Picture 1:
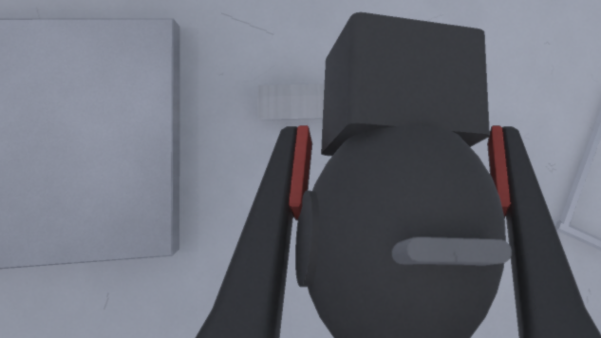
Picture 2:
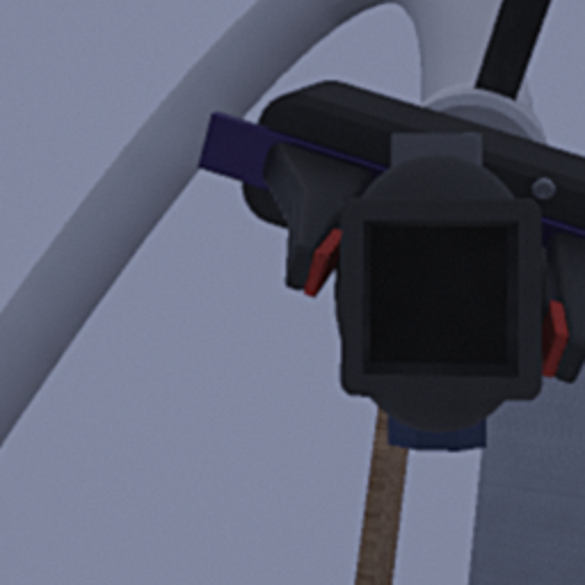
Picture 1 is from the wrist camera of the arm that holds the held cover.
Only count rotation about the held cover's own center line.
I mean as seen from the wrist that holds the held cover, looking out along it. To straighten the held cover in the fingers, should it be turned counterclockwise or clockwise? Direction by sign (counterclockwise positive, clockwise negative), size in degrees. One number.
17.8
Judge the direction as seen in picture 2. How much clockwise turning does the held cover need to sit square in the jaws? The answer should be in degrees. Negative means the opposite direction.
17.8
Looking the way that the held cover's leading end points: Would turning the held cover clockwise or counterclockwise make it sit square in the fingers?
Counterclockwise
